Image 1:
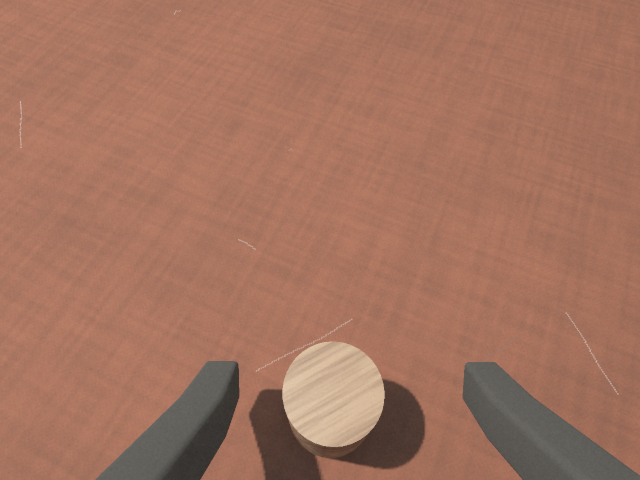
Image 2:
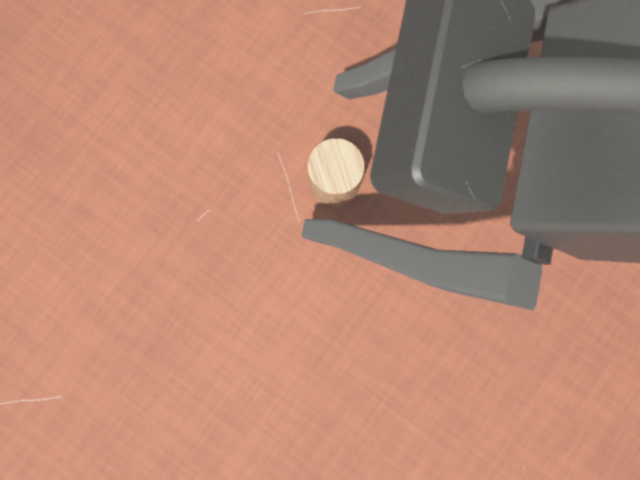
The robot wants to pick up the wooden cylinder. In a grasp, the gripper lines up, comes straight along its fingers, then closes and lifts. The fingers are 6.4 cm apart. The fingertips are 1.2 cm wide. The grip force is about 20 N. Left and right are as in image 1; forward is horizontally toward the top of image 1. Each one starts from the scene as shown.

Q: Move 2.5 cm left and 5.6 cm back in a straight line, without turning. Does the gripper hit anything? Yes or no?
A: No

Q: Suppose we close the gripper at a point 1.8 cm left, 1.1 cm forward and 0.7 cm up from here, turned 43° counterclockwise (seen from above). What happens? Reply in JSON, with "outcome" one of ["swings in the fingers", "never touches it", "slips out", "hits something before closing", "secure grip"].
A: {"outcome": "slips out"}

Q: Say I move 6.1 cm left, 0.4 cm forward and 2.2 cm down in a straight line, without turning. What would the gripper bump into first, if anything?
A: The wooden cylinder

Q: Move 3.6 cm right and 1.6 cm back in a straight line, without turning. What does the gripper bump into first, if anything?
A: The wooden cylinder

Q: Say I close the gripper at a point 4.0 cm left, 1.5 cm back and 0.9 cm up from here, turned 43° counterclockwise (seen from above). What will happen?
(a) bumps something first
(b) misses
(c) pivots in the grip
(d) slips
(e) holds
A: a

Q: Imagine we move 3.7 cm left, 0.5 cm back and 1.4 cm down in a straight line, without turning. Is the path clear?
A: No.

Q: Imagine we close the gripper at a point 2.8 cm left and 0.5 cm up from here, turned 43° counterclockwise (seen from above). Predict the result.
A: It slips out as the fingers close.
